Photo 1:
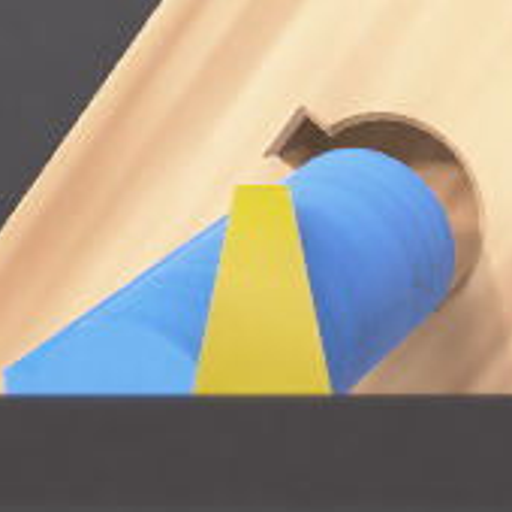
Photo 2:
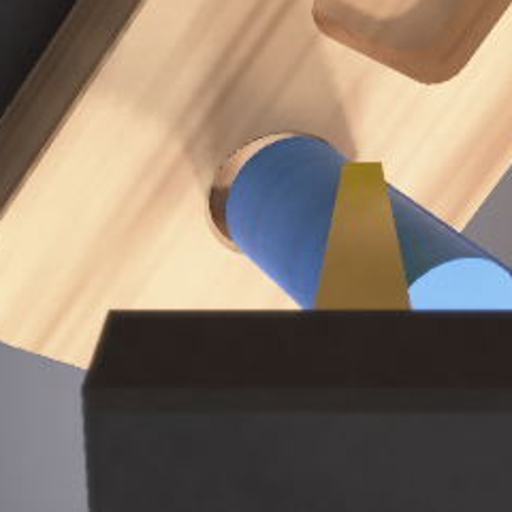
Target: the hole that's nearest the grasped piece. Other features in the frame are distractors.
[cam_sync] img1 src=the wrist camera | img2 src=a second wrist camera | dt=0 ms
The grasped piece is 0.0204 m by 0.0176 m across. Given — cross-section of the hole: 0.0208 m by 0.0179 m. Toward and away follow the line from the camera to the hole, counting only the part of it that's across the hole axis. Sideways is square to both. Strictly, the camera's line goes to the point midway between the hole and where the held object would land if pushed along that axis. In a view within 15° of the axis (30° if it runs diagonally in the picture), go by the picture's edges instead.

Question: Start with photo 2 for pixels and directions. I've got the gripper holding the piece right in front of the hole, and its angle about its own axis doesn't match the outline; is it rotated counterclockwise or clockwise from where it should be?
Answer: It's rotated 32° counterclockwise from where it should be.
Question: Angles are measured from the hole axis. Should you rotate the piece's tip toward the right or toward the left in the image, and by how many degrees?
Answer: Toward the right, 11°
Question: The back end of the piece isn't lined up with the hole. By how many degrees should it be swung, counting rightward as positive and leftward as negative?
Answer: -11°
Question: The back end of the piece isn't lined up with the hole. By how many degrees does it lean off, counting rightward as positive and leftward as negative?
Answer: +11°
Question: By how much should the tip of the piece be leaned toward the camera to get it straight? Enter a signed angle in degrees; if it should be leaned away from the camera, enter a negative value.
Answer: 8°
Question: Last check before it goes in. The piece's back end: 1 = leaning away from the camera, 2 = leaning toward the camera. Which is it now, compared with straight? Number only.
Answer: 2
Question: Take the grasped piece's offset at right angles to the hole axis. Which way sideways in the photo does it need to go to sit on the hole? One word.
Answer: left
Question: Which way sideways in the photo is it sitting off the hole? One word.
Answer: right
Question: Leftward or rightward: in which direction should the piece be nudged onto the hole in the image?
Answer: Leftward
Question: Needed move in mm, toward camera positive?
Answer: -1 mm
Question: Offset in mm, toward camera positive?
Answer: 1 mm
